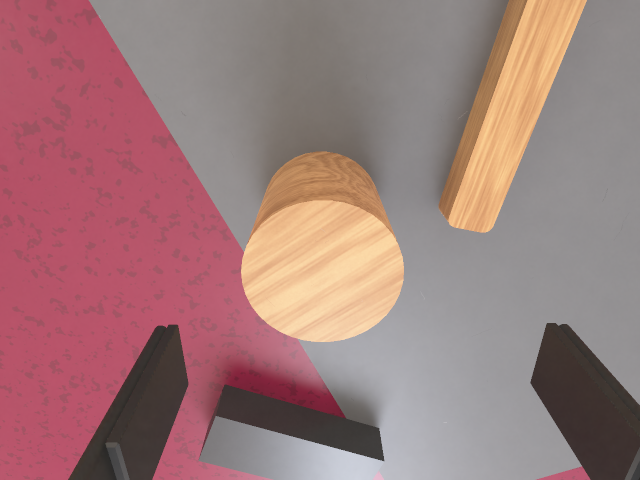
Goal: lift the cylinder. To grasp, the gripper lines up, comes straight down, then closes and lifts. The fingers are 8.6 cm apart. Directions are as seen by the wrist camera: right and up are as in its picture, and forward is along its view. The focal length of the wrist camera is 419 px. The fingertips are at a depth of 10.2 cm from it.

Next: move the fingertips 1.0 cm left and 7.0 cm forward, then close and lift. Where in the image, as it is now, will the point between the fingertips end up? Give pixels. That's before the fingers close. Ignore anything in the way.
[319, 308]

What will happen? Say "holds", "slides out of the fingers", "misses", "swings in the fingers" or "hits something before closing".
slides out of the fingers

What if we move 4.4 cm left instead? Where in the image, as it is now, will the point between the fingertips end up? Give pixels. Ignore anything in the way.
[181, 353]

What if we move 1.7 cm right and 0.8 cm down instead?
[429, 385]

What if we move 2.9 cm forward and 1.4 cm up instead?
[351, 284]
